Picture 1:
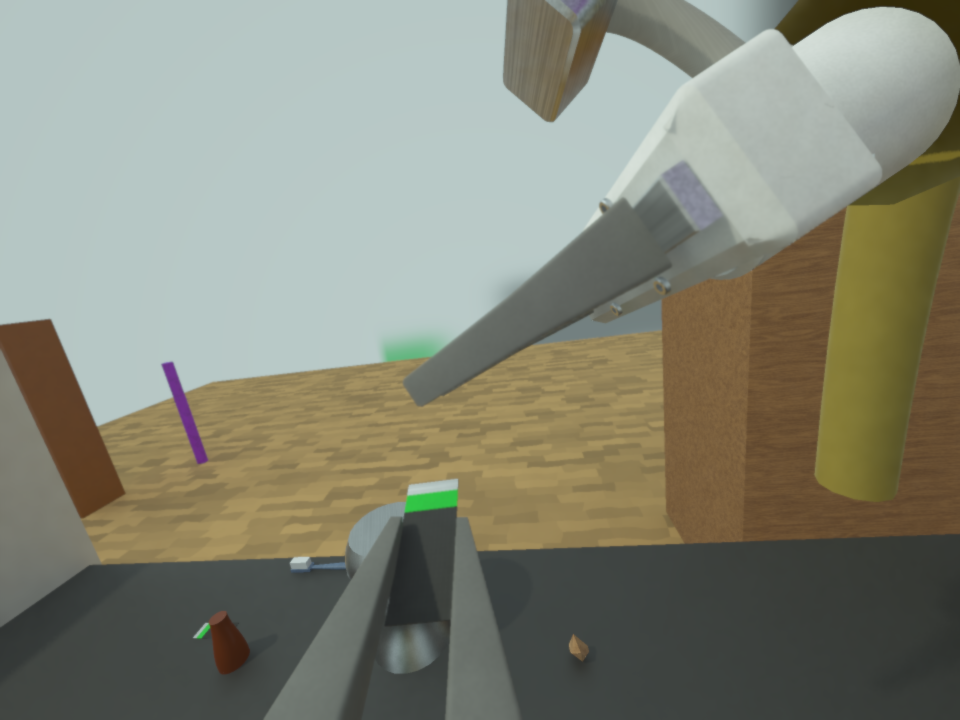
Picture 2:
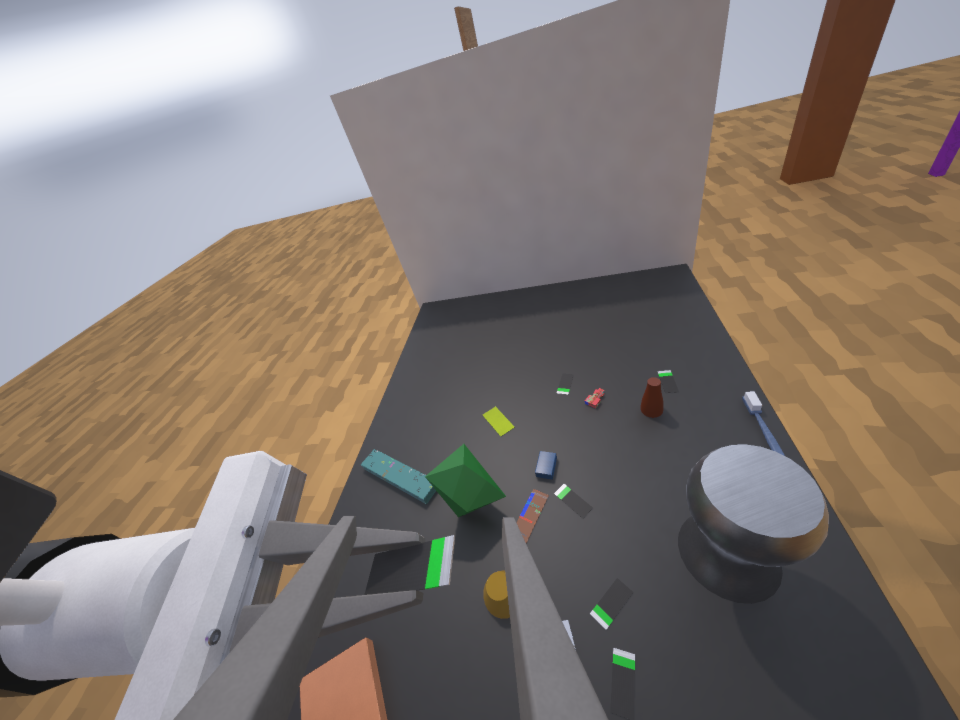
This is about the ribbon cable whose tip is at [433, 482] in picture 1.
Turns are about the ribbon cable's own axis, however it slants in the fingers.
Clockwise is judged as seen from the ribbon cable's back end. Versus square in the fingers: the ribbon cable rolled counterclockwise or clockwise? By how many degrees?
Counterclockwise, 12°
